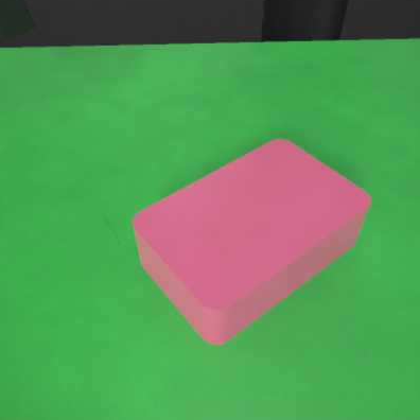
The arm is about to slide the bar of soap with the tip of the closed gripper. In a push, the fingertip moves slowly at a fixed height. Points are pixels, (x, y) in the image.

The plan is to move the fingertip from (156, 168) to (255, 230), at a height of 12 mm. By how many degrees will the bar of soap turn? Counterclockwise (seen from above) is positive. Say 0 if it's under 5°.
0

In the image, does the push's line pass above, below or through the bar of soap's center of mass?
Through it

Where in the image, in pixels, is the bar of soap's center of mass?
(251, 229)

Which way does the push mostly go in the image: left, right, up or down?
right
